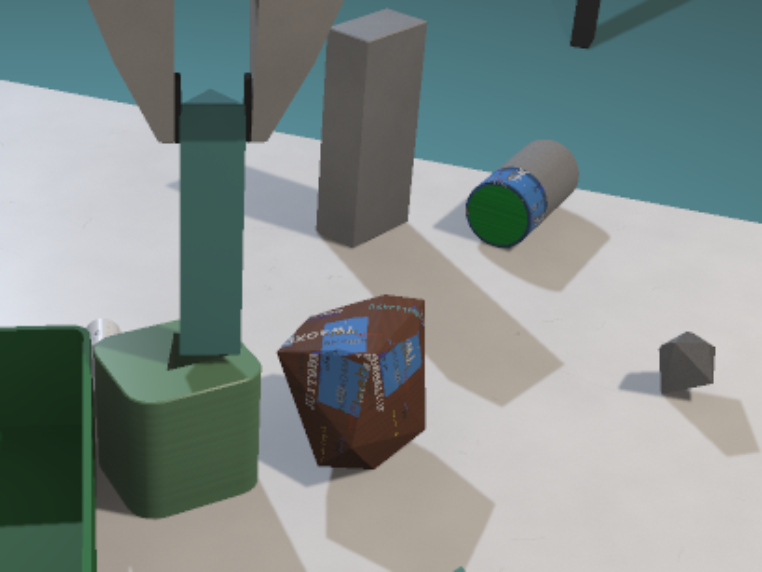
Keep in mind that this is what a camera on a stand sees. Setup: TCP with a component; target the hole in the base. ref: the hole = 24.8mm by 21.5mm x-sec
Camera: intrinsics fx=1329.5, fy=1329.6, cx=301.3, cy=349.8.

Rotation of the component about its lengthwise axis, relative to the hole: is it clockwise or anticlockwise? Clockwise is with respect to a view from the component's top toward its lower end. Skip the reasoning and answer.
Clockwise

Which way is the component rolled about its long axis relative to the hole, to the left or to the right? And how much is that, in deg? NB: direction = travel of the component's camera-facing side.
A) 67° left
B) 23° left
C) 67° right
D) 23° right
B

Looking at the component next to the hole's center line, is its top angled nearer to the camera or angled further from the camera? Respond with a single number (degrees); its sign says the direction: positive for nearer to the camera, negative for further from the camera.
-5

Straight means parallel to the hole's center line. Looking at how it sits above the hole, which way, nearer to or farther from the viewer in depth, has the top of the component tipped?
Away from the viewer
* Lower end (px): (209, 347)
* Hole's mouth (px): (191, 351)
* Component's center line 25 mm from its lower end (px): (210, 279)
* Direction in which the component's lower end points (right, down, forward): [-0.04, 0.89, 0.46]
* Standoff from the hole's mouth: 3 mm
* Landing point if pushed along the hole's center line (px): (209, 356)
